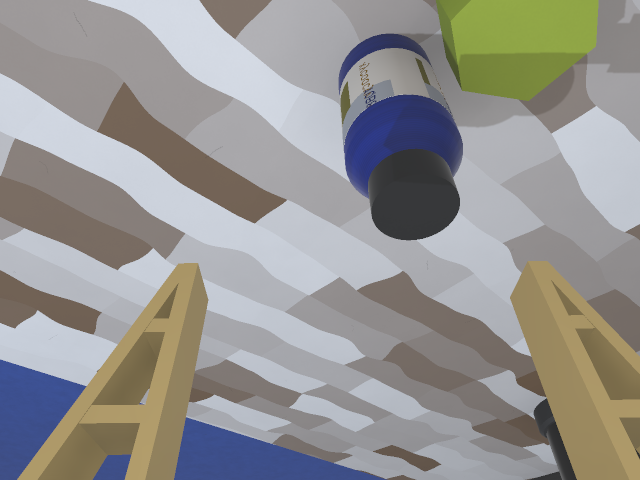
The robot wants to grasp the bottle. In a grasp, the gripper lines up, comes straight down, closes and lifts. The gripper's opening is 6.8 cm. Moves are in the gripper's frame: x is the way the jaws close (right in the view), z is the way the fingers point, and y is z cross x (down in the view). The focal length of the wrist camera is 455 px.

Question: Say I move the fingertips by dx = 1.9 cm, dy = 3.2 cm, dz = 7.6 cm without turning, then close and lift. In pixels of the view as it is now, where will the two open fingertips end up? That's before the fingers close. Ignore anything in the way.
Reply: [302, 181] and [479, 180]

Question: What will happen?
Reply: It's held firmly, and lifts cleanly.

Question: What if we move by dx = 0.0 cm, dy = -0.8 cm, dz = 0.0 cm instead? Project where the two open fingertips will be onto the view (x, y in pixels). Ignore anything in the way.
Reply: [196, 256] and [531, 254]

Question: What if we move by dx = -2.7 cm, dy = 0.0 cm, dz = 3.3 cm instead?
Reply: [121, 187] and [378, 186]

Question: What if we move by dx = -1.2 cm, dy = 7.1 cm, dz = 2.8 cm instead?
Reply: [216, 347] and [401, 345]
